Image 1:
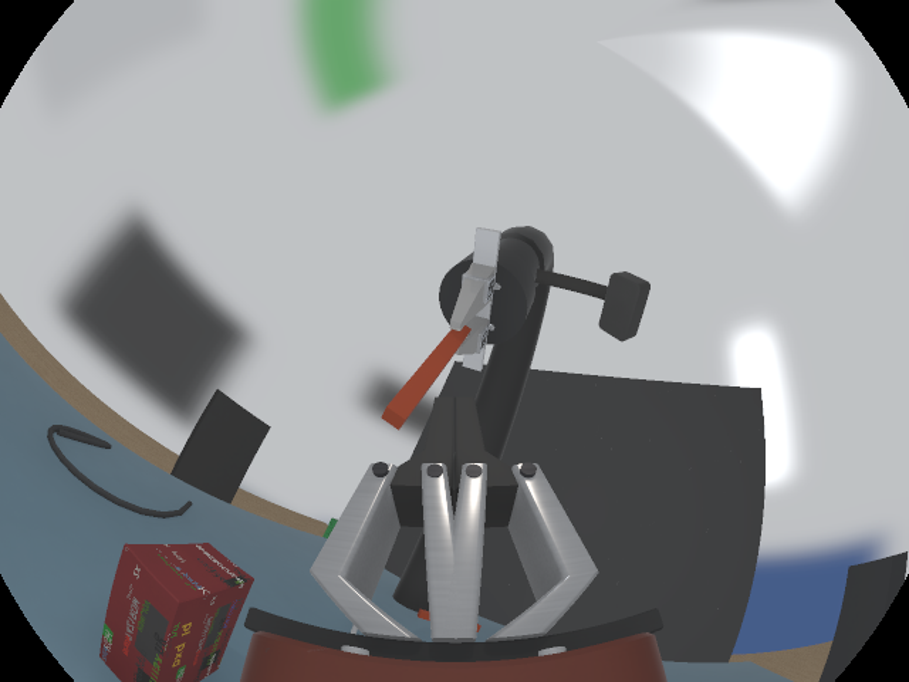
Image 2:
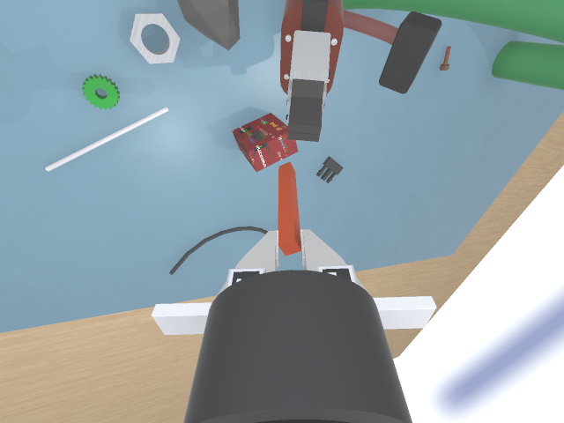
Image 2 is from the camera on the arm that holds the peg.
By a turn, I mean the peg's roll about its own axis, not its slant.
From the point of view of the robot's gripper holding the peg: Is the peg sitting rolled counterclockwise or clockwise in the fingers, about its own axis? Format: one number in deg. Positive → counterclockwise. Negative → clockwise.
22

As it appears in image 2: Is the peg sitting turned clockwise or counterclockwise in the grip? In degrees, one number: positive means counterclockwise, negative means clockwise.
22
